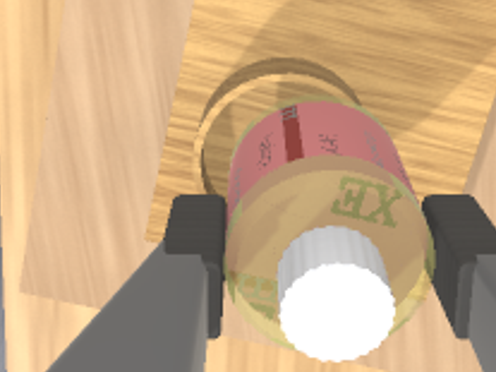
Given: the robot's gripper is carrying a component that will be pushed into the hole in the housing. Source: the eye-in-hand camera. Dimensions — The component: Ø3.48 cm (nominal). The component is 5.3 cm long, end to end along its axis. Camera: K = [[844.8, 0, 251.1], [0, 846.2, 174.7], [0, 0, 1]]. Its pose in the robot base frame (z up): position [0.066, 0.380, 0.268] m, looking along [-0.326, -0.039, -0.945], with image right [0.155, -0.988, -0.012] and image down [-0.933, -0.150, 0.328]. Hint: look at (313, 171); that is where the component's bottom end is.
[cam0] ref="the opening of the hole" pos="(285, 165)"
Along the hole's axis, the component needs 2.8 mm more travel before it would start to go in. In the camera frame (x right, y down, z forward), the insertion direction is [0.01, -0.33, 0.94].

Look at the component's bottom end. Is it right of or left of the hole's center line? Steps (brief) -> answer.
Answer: Leading end at (313, 171), hole at (285, 165)
Gap along the axis ≈ 2.8 mm
Pushed straight in, it lands at (312, 167)
Its miss has a component of 26.9 px right
Scale that way ≈ 4.76 px/mm
Offset = 26.9 / 4.76 = 5.7 mm
Answer: Right
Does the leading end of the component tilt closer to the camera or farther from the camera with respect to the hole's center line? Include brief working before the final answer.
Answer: Leading end at (313, 171)
50 mm back along its center line: (335, 302)
If it were straight, that would be at (332, 278)
The difference has a component of 24.8 px farther from the camera
At about 5.91 px/mm, that's 24.8 / 5.91 = 4.2 mm
Its rear end leans asin(4.2 / 50) = 5° that way, so its leading end points closer to the camera
Answer: Closer
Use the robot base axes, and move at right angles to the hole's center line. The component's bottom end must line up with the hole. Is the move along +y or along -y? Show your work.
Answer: Move right ≈ -5.6 mm, along [0.29, -0.96, 0.00]
Move farther from the camera ≈ -1.2 mm, along [-0.96, -0.29, 0.00]
y: -5.6 × -0.96 + -1.2 × -0.29 = 5.7 mm
Answer: +y
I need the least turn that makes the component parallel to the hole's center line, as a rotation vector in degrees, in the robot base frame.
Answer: [-1, 5, 0]
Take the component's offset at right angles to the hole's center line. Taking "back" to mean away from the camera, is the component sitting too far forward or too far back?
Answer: too far back
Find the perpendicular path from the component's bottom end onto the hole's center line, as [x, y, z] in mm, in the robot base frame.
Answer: [-0.5, 5.7, 0.0]
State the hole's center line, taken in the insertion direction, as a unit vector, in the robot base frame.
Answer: [0.00, 0.00, -1.00]
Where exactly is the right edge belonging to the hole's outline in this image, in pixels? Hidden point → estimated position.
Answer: (370, 154)
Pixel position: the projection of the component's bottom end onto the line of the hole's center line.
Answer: (285, 169)
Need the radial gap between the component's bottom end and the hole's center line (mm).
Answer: 5.8
